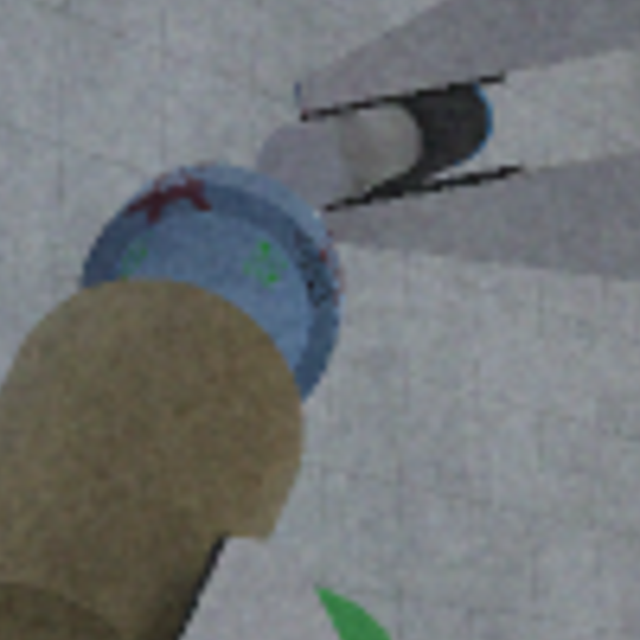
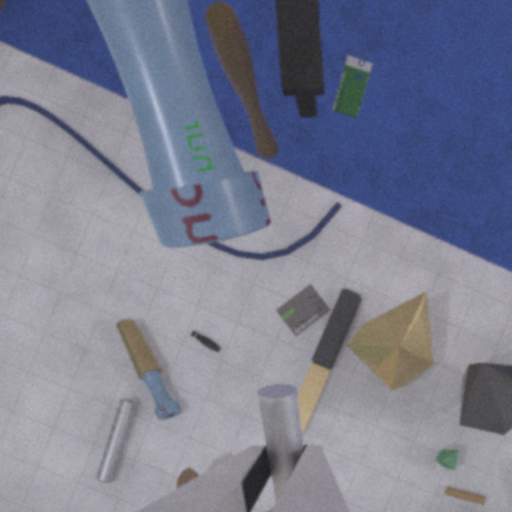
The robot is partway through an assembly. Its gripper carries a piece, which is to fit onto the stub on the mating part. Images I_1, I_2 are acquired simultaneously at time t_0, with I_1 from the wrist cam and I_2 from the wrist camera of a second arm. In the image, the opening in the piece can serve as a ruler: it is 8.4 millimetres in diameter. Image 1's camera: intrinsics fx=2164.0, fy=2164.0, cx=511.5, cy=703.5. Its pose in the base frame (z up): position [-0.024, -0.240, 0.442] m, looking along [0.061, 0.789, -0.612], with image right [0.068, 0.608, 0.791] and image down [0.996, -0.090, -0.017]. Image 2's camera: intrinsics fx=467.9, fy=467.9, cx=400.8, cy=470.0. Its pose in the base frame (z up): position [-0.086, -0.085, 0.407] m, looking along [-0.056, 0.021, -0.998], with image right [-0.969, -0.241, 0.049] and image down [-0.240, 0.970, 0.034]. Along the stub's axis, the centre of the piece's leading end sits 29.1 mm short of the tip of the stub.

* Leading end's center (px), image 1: [220, 288]
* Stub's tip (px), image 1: [299, 169]
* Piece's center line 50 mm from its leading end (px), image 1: [122, 492]
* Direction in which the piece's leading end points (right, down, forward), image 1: [-0.01, -0.41, 0.91]
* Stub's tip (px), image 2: [277, 390]
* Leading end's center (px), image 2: [217, 233]
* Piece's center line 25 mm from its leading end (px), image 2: [155, 48]
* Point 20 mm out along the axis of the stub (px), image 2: [262, 289]
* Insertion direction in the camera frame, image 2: [0.00, 0.85, 0.52]
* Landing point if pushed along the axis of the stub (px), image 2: [245, 387]
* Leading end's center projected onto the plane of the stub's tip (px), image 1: [293, 251]
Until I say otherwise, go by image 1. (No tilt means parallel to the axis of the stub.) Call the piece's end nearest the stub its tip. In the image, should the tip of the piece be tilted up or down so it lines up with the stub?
down
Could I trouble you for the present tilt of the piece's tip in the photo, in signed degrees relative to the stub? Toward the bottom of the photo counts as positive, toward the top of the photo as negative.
-7°
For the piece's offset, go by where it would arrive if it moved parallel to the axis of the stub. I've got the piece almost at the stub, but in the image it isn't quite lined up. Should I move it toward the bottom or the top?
top
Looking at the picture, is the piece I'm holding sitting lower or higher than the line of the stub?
lower
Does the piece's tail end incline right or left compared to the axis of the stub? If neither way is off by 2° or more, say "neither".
Right
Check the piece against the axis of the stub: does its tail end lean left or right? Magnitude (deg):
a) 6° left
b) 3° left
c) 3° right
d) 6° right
d
